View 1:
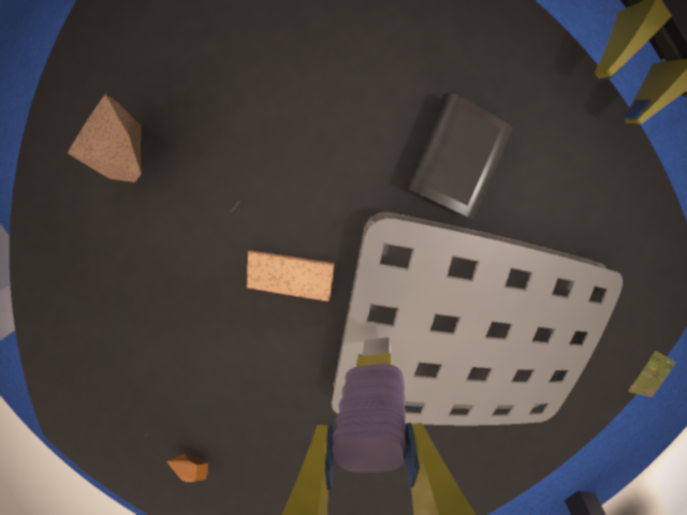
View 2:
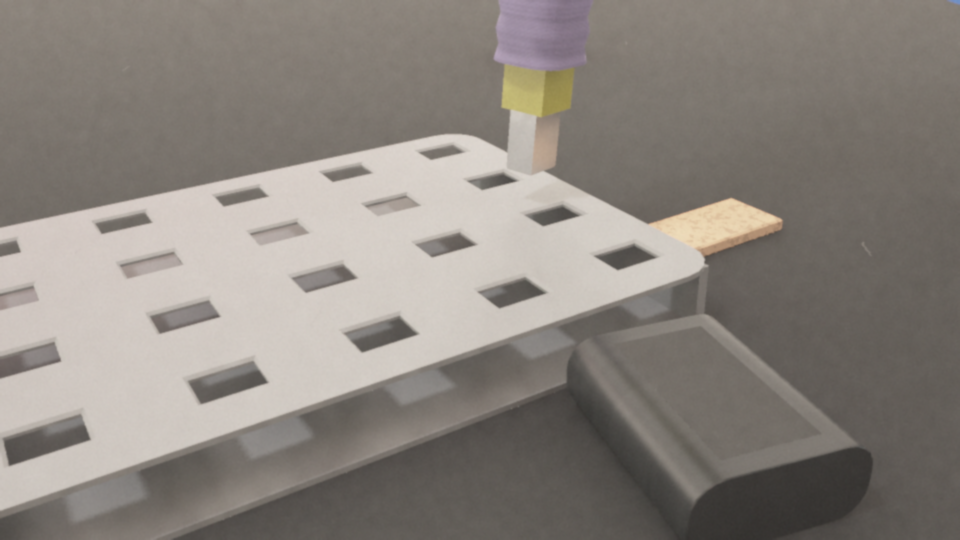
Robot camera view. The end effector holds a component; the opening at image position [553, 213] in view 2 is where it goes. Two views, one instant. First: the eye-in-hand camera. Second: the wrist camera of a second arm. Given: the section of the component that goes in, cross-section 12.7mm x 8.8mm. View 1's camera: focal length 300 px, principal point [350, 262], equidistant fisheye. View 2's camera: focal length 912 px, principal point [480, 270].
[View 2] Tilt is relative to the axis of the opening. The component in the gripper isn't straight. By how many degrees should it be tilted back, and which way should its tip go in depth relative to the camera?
2.9°, tip away from the camera

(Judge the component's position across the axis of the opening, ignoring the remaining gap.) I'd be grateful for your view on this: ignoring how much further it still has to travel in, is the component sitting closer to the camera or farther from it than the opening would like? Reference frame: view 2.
farther

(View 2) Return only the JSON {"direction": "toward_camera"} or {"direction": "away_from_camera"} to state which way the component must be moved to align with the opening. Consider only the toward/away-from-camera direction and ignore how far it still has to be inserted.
{"direction": "toward_camera"}

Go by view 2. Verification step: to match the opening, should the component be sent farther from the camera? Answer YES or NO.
NO

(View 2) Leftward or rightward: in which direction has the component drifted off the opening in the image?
Leftward

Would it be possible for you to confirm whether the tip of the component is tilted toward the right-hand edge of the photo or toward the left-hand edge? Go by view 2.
It is tilted toward the left-hand edge.

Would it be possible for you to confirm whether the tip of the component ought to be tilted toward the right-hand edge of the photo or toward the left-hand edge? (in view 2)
It ought to be tilted toward the right-hand edge.
